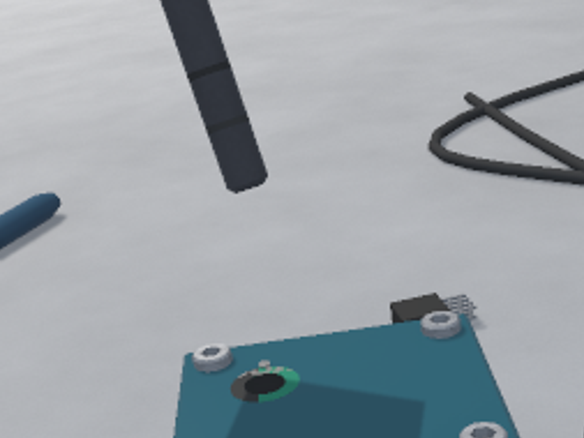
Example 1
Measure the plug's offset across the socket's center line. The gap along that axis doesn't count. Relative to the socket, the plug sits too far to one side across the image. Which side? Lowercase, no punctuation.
right

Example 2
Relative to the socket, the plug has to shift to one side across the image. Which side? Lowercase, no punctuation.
left

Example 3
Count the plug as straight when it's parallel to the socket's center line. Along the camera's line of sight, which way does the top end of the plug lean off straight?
Away from the camera

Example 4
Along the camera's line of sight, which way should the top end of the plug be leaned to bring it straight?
Toward the camera

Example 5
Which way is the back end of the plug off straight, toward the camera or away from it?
Away from the camera, by 15°.

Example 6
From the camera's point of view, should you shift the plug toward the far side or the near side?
The near side

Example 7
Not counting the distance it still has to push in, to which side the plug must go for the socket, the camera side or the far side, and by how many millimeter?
To the camera side, 1.3 mm.

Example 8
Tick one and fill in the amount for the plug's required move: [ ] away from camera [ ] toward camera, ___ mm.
Toward camera, 1.3 mm

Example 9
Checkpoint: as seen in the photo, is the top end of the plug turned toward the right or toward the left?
left

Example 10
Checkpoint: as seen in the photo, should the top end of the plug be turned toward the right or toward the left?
right
